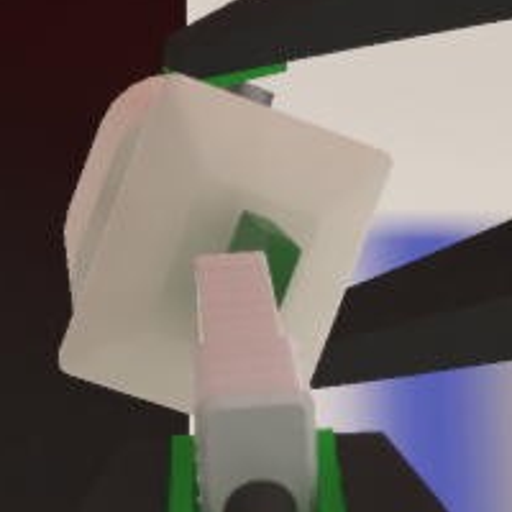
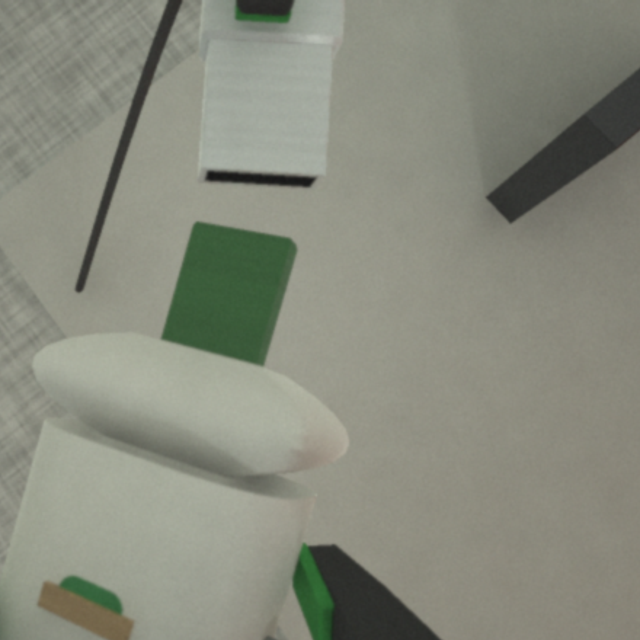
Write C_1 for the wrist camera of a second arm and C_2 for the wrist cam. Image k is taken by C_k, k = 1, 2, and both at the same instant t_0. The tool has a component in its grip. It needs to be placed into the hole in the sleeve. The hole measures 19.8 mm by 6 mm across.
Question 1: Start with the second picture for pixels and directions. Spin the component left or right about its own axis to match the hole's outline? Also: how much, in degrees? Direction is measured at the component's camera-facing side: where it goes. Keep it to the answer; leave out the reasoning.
Right, 25°

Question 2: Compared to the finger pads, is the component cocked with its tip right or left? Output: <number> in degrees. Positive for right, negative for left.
19

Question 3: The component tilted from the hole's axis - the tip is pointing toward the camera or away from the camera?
Toward

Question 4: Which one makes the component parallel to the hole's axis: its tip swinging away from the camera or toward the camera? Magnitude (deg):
Away, 4°

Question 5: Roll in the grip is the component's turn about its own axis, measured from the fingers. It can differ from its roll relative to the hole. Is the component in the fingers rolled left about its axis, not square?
Yes

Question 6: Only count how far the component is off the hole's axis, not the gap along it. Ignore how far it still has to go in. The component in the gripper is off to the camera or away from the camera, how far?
To the camera, 4.5 mm.

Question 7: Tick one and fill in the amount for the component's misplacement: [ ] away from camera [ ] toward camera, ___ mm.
Toward camera, 4.5 mm

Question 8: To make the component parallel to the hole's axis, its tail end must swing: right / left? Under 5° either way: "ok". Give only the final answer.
Right

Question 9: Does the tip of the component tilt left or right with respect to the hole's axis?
Right
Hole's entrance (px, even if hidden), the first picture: (234, 336)
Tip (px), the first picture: (261, 310)
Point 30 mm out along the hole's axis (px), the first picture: (220, 239)
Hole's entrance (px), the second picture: (259, 179)
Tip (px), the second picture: (245, 232)
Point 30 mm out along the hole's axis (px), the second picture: (249, 341)
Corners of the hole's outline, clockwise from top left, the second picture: (207, 170), (317, 176), (310, 187), (204, 181)
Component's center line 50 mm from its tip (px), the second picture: (168, 501)
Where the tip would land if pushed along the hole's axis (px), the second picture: (249, 170)
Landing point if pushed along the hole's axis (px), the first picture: (269, 351)
